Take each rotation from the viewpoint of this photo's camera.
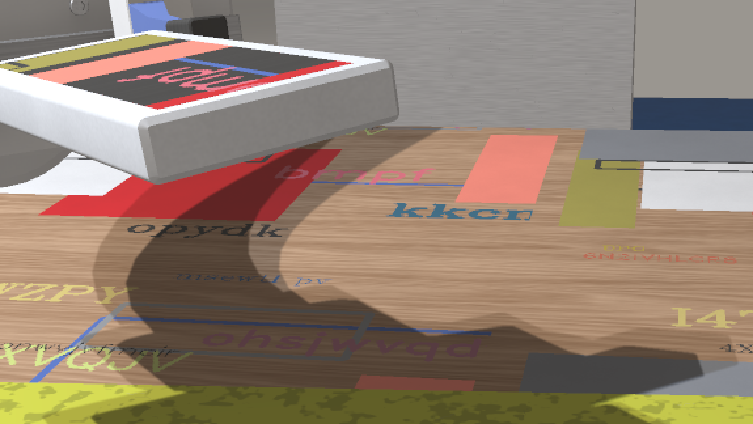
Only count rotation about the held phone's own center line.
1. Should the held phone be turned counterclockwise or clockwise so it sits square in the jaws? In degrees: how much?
Clockwise, 4°
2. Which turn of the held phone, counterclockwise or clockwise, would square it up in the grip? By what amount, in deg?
Clockwise, 4°
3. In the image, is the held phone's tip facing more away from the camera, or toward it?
Toward
